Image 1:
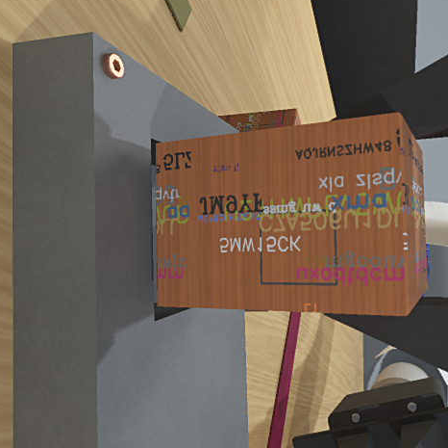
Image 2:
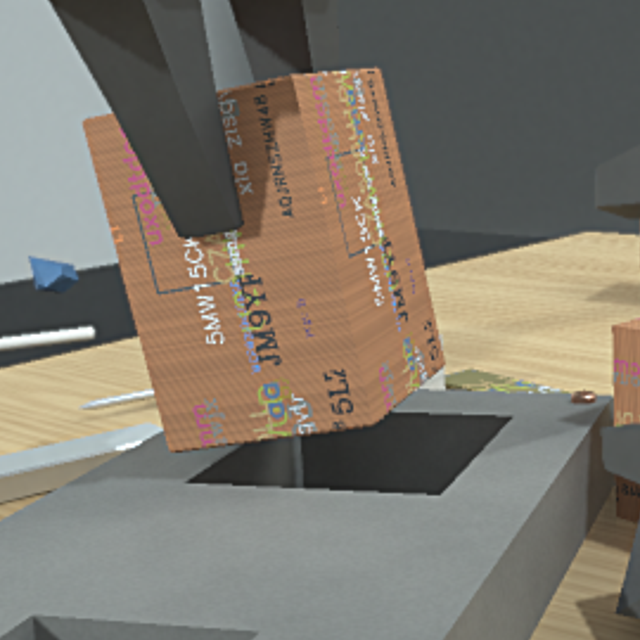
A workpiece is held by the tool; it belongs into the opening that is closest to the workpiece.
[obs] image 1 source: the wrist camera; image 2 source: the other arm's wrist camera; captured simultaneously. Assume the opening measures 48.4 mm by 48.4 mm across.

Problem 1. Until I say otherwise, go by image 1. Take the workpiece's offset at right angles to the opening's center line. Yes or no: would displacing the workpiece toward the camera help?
No
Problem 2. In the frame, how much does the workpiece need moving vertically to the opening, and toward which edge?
1.3 mm, toward the bottom edge
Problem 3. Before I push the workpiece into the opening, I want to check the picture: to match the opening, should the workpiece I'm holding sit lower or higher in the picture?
lower
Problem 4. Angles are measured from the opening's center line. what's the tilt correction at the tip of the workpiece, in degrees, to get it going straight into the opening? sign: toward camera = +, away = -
+10°
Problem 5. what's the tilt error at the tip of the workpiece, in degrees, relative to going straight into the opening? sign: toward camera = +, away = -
-10°
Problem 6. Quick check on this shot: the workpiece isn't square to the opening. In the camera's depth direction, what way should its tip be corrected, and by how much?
Toward the camera, 10°
